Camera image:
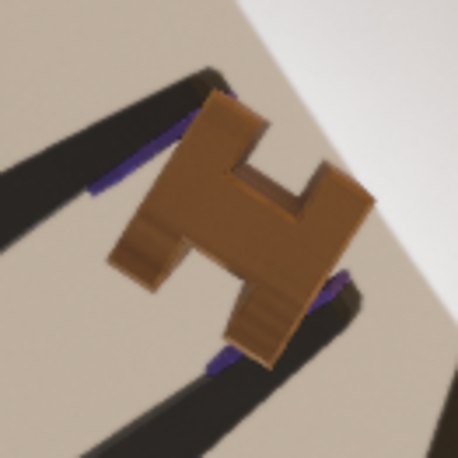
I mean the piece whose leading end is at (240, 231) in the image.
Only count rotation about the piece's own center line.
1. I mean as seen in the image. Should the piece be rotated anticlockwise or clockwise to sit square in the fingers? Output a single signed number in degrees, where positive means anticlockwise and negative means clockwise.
-24
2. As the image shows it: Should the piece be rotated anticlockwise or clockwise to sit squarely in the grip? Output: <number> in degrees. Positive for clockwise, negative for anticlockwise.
24
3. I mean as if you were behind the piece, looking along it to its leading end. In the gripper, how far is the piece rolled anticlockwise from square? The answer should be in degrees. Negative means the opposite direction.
-24
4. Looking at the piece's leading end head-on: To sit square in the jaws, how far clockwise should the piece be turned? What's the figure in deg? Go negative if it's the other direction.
24
